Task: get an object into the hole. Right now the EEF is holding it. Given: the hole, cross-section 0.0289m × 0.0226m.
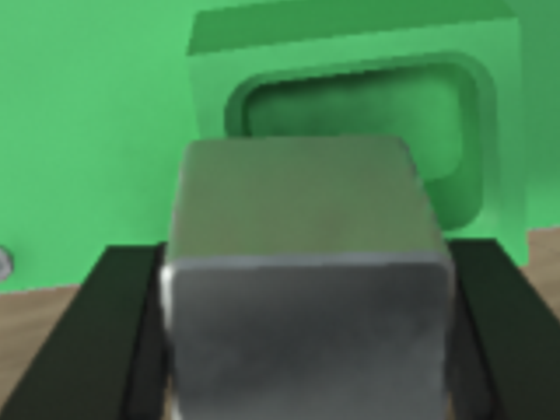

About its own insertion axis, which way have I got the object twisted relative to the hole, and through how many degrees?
Clockwise, through 6 degrees.
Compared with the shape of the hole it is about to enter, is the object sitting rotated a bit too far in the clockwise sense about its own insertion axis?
Yes
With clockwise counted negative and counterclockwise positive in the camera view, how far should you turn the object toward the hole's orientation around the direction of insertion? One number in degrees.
+6°
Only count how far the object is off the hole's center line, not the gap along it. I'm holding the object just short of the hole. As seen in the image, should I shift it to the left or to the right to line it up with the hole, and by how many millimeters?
To the right, 9 mm
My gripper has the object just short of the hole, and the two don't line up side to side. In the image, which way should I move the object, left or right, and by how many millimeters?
Right, 9 mm
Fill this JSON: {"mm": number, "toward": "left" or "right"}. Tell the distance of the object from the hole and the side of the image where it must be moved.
{"mm": 9, "toward": "right"}
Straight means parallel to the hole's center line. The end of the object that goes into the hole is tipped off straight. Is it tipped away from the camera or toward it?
away
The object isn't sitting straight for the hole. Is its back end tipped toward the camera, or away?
Toward
